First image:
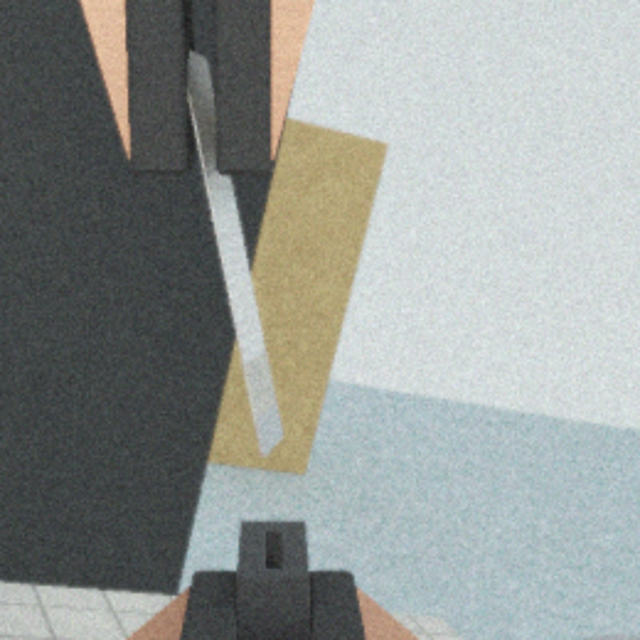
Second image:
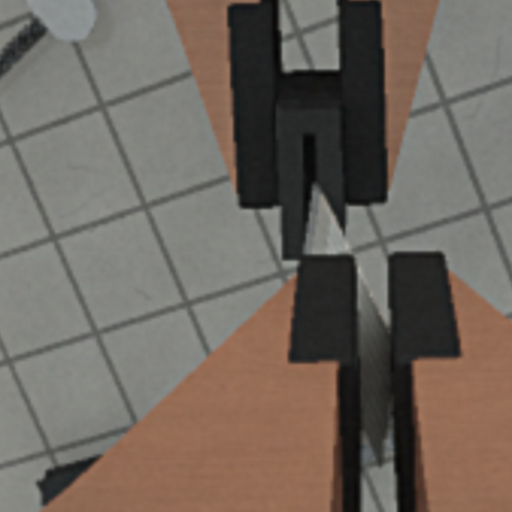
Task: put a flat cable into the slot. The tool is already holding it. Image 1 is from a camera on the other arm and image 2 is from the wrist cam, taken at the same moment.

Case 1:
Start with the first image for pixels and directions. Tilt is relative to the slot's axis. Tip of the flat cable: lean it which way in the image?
Left
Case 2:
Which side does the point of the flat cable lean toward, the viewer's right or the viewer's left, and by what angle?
The viewer's right, 11°
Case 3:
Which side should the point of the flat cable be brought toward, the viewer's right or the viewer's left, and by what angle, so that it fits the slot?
The viewer's left, 11°
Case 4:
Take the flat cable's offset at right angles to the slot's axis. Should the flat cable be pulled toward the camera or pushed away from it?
pulled
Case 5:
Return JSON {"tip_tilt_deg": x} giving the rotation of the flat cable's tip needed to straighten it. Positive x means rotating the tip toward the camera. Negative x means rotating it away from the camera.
{"tip_tilt_deg": -5}
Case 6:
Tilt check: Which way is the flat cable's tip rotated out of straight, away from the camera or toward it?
The tip is rotated 5° toward the camera.
